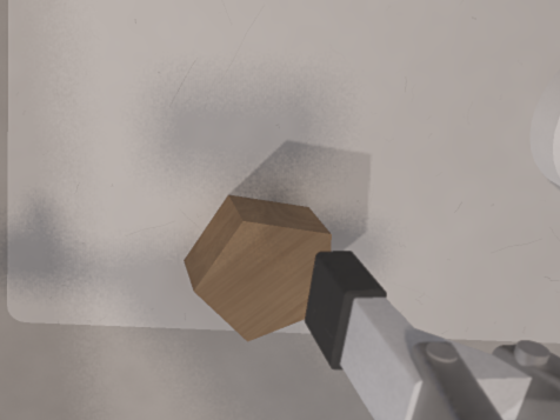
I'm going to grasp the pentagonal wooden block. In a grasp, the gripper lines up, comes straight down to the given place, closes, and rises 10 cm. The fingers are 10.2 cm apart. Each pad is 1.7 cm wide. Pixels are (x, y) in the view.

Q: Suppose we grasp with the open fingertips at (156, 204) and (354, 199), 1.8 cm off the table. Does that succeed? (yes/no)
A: no
